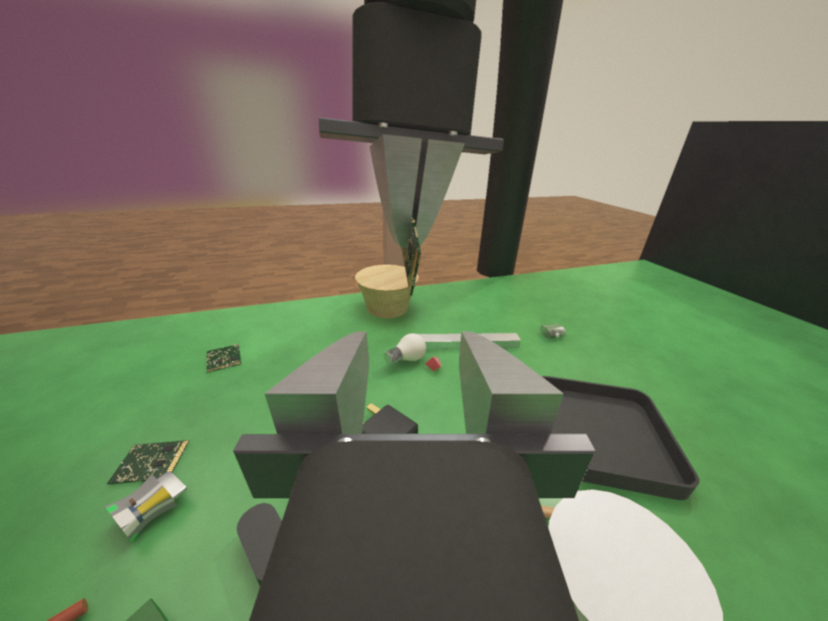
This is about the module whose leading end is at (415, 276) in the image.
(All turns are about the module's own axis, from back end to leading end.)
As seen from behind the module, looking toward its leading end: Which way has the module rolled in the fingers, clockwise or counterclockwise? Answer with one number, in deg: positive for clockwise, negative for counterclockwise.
+5
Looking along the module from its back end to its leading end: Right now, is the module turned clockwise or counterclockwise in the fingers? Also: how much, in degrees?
clockwise, 5°
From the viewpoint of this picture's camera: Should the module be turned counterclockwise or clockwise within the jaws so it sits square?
clockwise
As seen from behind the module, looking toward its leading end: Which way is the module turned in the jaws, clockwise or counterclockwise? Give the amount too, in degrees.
clockwise, 5°
